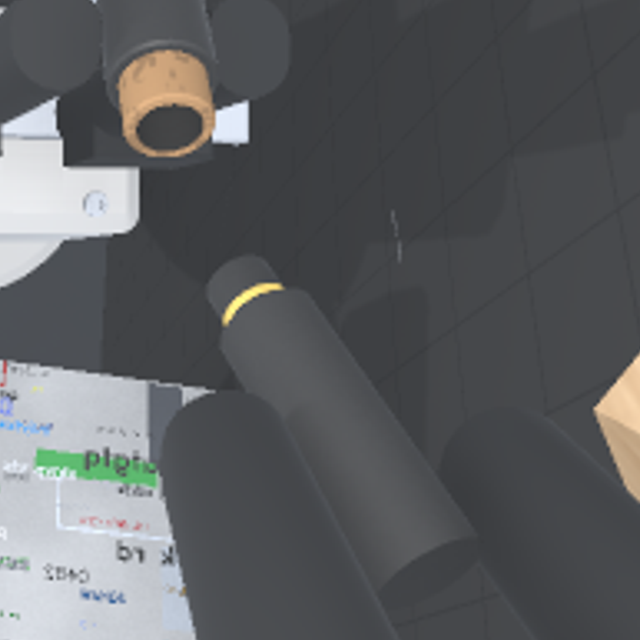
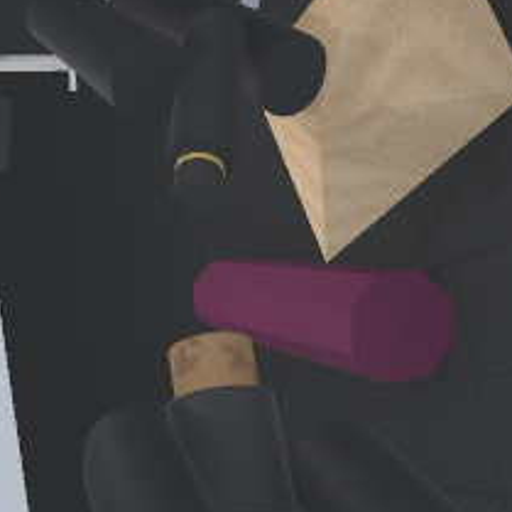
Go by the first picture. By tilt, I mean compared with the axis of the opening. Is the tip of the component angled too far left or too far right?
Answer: Too far left

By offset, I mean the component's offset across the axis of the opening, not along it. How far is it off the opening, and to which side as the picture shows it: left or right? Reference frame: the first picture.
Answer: 4.3 mm to the right

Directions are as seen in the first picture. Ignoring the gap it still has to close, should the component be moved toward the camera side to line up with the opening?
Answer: No

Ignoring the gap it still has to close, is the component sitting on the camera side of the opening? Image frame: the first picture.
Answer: Yes

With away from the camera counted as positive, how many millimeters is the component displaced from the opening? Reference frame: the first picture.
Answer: -1.6 mm
